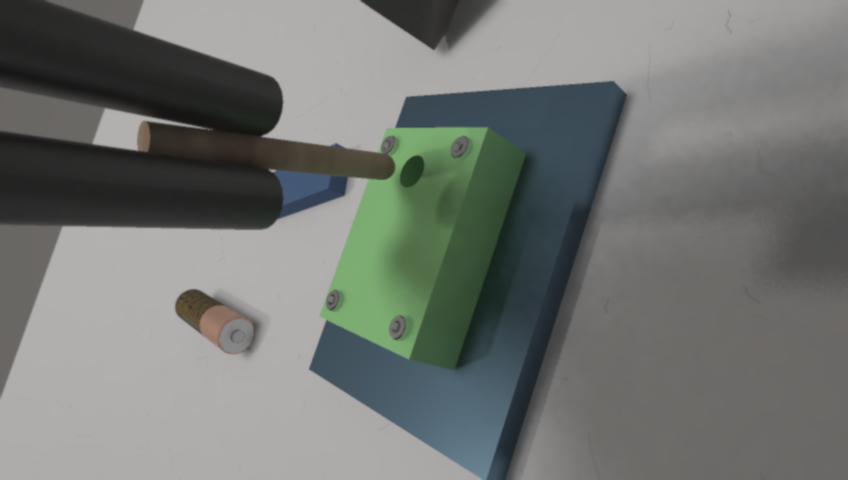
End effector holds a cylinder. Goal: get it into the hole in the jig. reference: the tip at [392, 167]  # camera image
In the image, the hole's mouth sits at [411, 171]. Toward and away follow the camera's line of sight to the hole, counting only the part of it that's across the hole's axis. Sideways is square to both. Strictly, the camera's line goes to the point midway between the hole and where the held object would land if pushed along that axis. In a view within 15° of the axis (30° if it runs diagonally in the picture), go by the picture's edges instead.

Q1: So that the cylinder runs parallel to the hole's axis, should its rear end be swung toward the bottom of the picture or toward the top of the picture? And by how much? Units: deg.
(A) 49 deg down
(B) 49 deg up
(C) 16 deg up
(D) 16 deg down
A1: C
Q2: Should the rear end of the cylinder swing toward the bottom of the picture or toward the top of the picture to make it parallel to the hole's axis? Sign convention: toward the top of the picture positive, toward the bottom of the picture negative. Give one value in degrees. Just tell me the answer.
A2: 16
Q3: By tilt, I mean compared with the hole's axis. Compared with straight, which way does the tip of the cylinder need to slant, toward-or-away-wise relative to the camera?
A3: Toward the camera
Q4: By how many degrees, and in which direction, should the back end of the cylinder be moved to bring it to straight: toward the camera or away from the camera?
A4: 8°, away from the camera
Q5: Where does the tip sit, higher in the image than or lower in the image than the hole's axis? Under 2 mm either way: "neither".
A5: neither
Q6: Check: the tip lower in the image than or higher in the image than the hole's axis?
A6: Lower
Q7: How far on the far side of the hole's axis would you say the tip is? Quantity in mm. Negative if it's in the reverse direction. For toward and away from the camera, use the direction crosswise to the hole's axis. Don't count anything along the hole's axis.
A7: 3.6
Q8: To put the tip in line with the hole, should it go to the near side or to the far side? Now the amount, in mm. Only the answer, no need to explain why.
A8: 3.6 mm to the near side
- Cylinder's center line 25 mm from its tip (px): [307, 158]
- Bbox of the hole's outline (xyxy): [399, 155, 424, 187]
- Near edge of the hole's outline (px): [421, 176]
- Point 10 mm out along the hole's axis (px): [382, 155]
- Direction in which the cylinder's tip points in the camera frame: [0.72, 0.00, 0.70]
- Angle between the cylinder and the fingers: 16 deg
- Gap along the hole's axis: 3.4 mm
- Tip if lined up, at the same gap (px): [402, 166]
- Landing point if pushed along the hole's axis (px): [401, 172]
